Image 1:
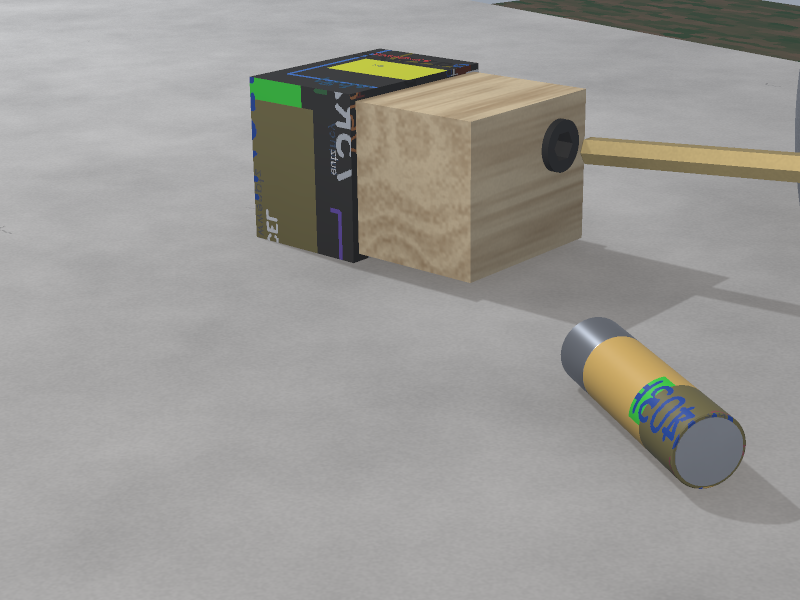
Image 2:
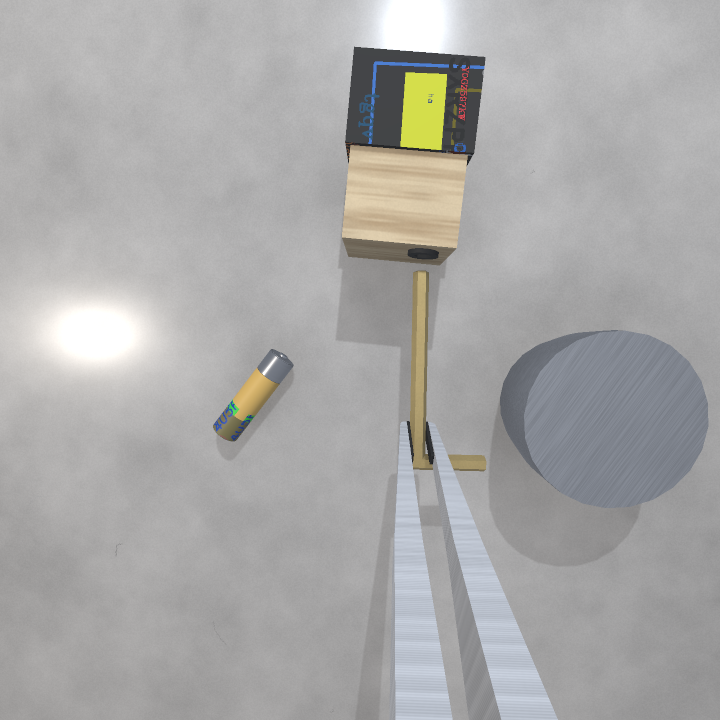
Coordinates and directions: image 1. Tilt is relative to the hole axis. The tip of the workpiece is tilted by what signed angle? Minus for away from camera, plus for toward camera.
+4°
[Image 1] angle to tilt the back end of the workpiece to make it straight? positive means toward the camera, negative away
+4°
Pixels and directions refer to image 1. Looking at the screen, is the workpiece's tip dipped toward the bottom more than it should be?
Yes
